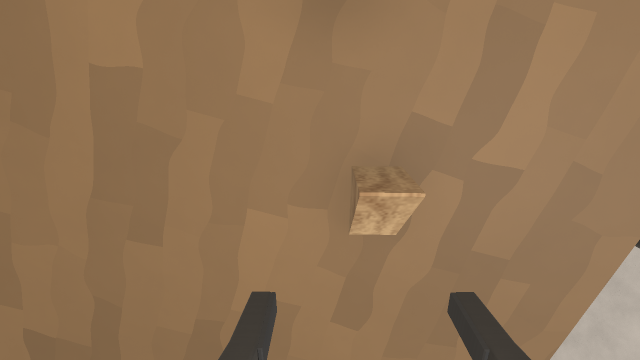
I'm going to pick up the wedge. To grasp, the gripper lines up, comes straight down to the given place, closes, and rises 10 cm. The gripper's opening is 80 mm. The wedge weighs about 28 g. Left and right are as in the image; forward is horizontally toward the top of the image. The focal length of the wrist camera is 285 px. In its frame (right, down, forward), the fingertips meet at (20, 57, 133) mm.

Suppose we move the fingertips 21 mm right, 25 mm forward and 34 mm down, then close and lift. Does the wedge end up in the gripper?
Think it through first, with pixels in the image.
Open fingertips: (322, 220) and (468, 220)
Their height above the table: 45 mm
Way in: clear.
Between the pads: nothing. They close 6 mm short of it.
Answer: No.

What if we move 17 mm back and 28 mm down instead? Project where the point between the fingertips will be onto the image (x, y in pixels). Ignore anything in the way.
(354, 289)

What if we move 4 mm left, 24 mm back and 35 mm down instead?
(347, 291)

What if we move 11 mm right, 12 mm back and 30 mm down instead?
(374, 281)
